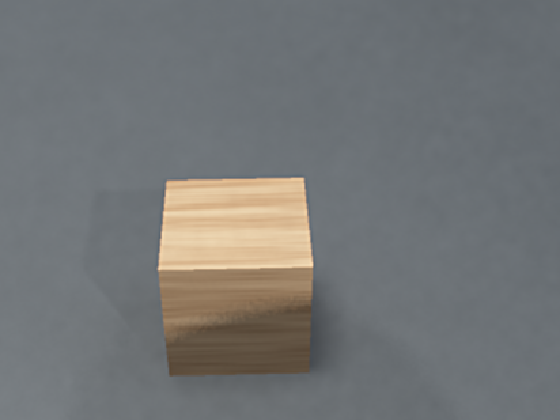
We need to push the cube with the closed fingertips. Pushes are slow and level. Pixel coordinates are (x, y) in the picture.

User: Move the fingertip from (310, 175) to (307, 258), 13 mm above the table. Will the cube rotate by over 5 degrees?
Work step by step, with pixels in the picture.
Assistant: In the picture, it goes mostly down.
The center of mass is at (237, 275). Projected to the push's height, it's at (237, 283).
The push's line passes right of the center of mass.
Pushing down, right of the center of mass, turns it clockwise.
Answer: Yes.
